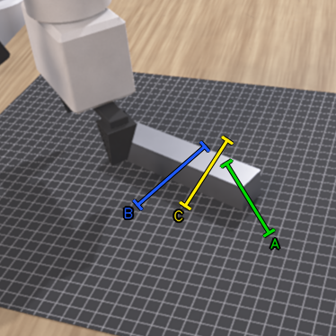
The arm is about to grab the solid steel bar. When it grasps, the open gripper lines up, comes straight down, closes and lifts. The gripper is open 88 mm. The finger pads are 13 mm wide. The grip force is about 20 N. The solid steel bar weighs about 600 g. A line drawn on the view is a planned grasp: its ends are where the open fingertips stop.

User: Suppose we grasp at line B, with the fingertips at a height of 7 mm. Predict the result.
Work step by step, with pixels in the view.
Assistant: Open fingertips: [137, 204] and [204, 146]
Way in: clear.
The fingers overlap it by 16 mm from their tips.
Width at the pads: 24 mm
Once gripped, the pads press on it head-on.
Weight: about 600 g
Center of mass: [182, 162], 1 mm horizontally from the middle of where it's gripped
The pads can hold that.
Answer: It's held firmly, and lifts cleanly.
